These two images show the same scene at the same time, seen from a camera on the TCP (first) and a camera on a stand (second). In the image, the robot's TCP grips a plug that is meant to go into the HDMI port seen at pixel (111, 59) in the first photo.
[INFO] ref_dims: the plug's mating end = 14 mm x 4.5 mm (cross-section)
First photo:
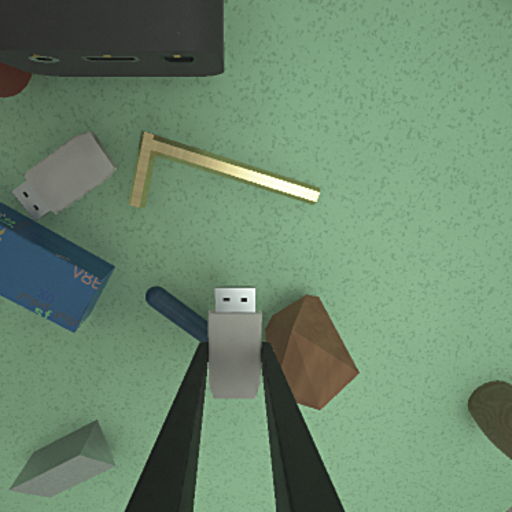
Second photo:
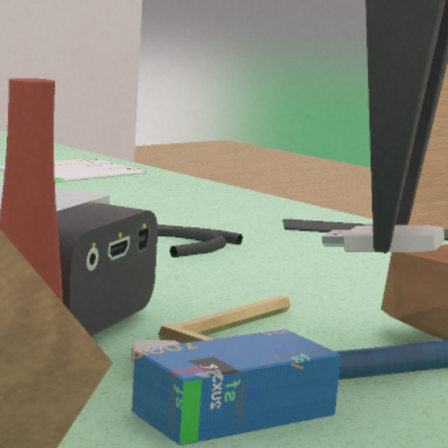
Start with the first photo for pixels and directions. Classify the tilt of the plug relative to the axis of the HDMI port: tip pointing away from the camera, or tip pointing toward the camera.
away
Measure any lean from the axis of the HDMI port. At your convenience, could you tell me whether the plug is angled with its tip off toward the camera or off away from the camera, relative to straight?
Away
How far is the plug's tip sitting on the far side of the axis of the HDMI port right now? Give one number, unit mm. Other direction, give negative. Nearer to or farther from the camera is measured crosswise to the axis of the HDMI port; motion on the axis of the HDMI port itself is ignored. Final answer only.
-12.3
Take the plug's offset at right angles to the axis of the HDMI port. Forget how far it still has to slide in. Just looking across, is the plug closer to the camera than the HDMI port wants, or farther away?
closer
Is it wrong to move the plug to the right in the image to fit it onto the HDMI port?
Yes
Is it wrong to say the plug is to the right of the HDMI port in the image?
No
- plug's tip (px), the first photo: [235, 286]
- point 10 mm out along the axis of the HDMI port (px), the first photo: [115, 96]
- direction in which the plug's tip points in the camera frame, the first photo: [0.01, -0.97, -0.23]
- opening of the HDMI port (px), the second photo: [118, 248]
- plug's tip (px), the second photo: [327, 238]
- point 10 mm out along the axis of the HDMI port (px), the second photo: [142, 252]
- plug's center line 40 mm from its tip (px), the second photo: [434, 238]
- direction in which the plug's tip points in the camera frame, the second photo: [-0.88, 0.00, 0.48]
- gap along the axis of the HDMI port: 69.8 mm
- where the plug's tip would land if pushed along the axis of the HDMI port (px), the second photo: [162, 213]
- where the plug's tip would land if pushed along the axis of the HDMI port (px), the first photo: [235, 53]
